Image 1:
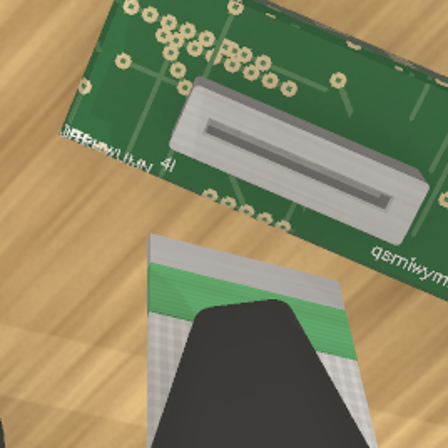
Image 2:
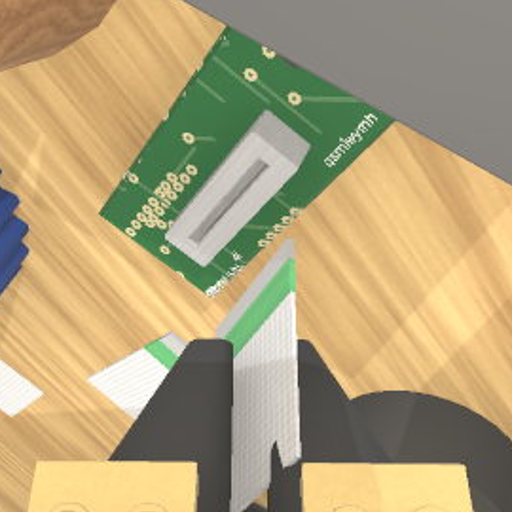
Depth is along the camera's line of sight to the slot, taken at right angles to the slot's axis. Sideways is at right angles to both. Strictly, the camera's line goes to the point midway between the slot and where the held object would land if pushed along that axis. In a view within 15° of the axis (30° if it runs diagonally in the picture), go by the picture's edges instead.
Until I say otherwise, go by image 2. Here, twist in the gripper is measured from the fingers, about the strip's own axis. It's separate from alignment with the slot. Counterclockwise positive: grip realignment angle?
+29.2°
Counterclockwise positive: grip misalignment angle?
-29.2°
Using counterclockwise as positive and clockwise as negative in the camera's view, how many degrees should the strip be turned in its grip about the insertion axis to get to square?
+29.2°
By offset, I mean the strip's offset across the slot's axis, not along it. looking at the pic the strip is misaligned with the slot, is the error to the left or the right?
to the right
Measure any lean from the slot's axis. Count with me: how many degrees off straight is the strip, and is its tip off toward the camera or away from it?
9.9 degrees, away from the camera.
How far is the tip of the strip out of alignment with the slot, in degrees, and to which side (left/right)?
19.5 degrees, left
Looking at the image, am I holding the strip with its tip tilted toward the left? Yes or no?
Yes
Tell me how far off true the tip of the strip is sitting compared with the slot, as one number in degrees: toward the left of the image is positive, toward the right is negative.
19.5°
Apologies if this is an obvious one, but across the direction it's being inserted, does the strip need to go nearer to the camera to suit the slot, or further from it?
nearer
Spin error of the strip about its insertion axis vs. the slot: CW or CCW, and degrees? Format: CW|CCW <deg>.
CCW 2.8
